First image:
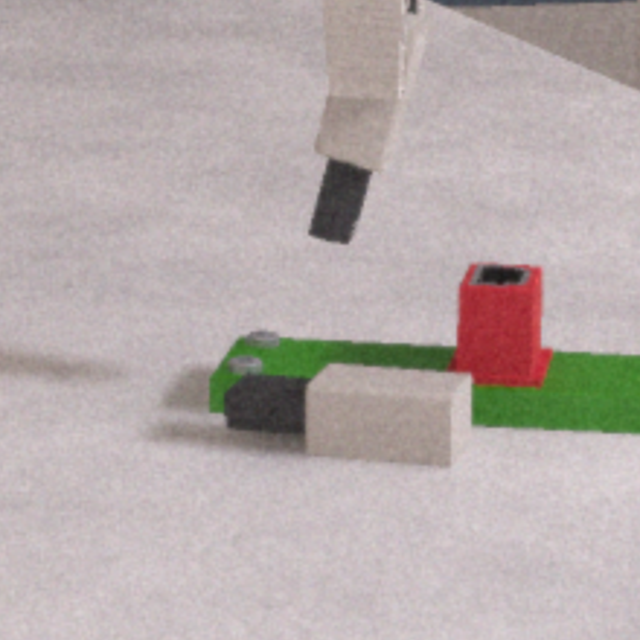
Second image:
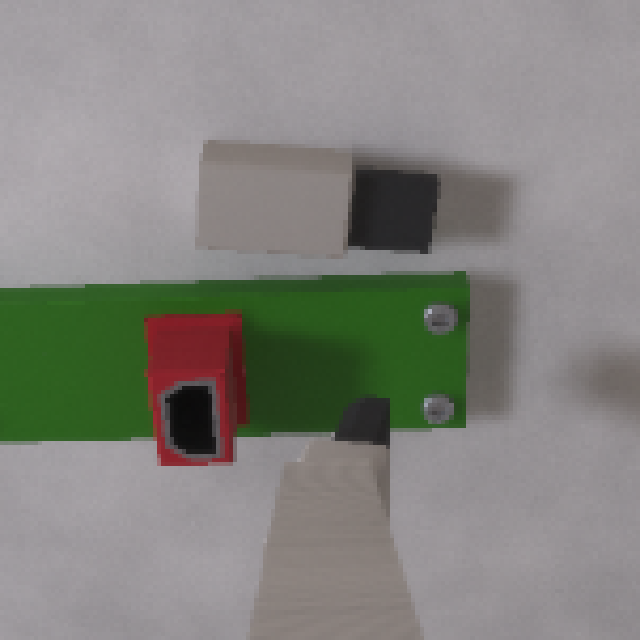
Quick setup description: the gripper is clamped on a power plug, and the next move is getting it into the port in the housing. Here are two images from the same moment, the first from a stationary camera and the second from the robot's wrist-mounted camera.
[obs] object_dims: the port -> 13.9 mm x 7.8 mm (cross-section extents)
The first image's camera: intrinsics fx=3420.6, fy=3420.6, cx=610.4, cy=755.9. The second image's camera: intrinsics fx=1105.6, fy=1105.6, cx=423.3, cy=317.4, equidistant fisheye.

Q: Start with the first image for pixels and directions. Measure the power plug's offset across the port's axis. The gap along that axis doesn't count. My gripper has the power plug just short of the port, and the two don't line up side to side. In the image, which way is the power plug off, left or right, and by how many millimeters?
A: Left, 30 mm
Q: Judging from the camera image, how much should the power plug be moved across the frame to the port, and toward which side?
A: 30 mm toward the right
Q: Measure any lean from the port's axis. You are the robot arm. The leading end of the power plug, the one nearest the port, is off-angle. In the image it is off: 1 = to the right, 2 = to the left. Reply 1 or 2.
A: 2
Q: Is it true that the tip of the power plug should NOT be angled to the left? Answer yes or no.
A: yes
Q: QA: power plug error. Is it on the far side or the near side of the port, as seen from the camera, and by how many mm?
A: Far side, 2 mm
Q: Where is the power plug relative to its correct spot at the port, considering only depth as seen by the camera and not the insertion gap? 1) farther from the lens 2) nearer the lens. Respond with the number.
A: 1
